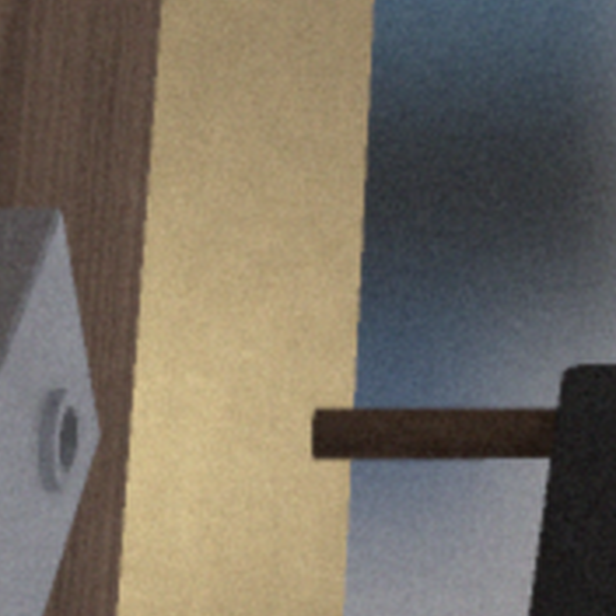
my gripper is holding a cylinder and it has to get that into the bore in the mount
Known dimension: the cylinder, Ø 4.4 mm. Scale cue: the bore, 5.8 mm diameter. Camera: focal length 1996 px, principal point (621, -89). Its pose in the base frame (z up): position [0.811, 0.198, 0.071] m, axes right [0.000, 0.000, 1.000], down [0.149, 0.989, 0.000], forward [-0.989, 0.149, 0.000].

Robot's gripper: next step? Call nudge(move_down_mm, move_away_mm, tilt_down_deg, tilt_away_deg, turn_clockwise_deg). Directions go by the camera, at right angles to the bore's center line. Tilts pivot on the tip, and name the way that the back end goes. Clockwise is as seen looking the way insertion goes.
nudge(0.5, -0.4, 0, 0, 0)
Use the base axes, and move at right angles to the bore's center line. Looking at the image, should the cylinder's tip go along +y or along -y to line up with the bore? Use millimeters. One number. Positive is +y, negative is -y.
0.3
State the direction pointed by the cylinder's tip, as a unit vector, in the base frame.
[0.00, 0.00, -1.00]
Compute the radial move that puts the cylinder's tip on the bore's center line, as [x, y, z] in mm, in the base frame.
[0.6, 0.3, 0.0]
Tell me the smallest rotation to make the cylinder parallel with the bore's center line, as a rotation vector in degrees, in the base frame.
[0, 0, 0]
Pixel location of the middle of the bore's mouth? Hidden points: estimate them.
(68, 439)
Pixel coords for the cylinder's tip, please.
(314, 433)
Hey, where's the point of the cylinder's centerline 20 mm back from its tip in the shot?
(541, 433)
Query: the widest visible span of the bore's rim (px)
68 px
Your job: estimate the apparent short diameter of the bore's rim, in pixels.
18 px
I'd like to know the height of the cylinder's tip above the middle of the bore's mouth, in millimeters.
21.6 mm
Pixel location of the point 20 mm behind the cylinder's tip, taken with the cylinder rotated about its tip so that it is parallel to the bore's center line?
(541, 433)
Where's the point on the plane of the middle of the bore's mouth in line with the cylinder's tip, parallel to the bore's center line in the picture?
(70, 433)
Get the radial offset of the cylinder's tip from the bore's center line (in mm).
0.7 mm
